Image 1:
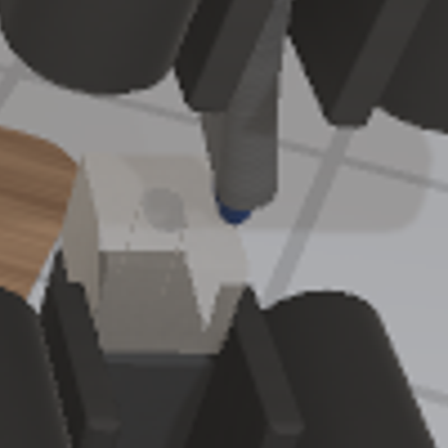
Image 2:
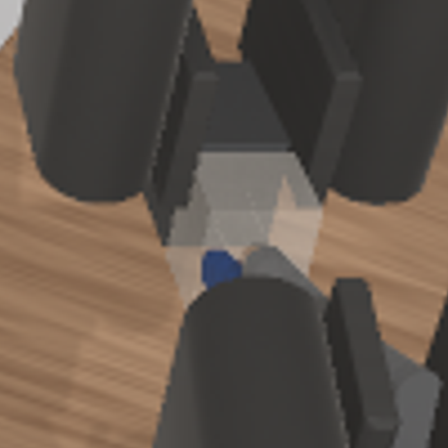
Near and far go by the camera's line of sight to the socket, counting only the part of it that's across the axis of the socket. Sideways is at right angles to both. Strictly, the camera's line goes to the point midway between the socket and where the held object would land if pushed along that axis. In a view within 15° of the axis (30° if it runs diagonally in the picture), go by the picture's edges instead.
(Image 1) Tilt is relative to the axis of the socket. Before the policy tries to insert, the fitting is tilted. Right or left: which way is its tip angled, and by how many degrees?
Right, 8 degrees

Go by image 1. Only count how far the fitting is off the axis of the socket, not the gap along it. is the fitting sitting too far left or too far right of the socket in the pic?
too far right

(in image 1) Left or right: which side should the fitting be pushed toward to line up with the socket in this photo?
left

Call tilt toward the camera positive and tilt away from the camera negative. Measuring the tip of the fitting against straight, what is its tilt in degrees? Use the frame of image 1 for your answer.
-15°

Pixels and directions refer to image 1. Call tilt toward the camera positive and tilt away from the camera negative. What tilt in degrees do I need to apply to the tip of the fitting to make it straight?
+15°

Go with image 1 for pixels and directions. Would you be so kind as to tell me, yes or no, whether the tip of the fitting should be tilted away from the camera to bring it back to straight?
No
